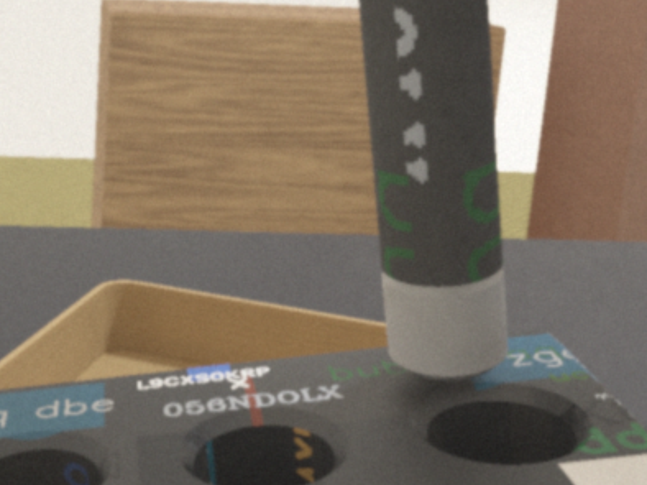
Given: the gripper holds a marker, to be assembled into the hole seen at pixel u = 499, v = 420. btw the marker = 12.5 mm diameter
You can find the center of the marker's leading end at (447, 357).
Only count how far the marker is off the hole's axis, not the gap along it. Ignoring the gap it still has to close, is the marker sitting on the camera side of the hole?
No
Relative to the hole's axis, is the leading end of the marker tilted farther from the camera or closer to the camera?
farther
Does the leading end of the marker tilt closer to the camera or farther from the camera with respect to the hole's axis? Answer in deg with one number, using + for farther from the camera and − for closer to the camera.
2.2
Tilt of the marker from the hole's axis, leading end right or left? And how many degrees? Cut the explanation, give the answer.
right, 1.0 degrees
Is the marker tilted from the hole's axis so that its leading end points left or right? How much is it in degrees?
right, 1.0 degrees
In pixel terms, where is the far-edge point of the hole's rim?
(496, 388)
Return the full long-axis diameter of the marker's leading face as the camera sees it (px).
99 px
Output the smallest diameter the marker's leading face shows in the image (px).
44 px
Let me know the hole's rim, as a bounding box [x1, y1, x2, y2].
[426, 388, 576, 457]
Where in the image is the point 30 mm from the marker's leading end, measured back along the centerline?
(428, 91)
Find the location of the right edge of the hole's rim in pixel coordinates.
(576, 423)
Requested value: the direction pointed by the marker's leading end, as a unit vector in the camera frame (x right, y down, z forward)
[0.15, 0.95, 0.26]
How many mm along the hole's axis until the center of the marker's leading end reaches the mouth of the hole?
2.0 mm
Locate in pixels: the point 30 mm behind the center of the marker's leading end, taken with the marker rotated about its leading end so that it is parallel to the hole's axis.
(434, 88)
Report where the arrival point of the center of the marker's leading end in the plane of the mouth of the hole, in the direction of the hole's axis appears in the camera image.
(448, 374)
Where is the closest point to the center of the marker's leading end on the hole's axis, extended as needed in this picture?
(498, 402)
